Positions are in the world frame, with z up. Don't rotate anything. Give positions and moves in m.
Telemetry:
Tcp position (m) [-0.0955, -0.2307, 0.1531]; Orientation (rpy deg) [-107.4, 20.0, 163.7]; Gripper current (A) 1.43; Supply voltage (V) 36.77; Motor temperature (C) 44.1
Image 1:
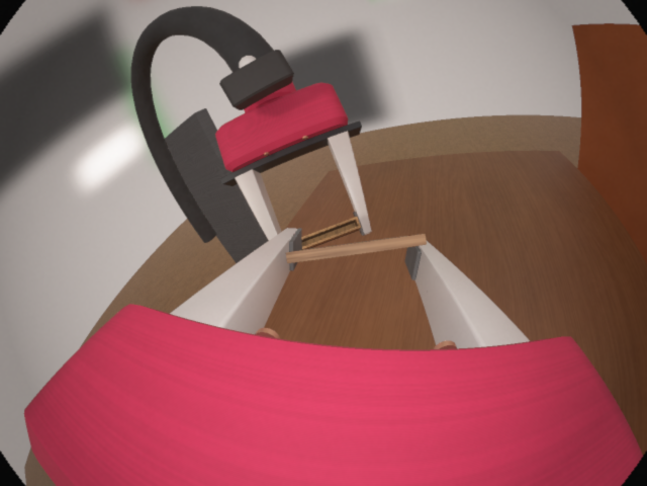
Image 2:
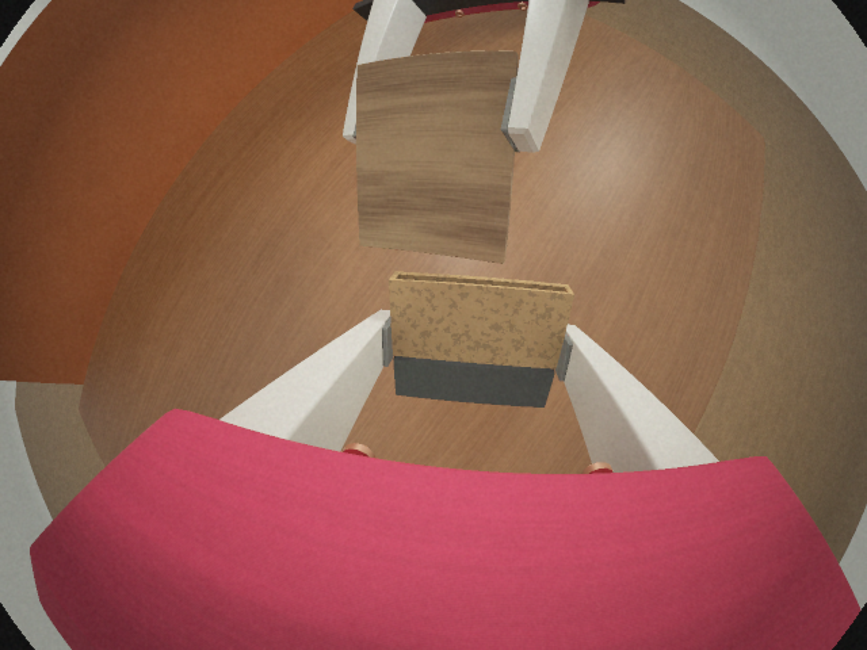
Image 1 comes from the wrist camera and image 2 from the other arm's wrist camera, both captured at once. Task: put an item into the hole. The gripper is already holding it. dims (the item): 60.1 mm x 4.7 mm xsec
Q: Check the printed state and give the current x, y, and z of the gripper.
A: [-0.0955, -0.2307, 0.1531]
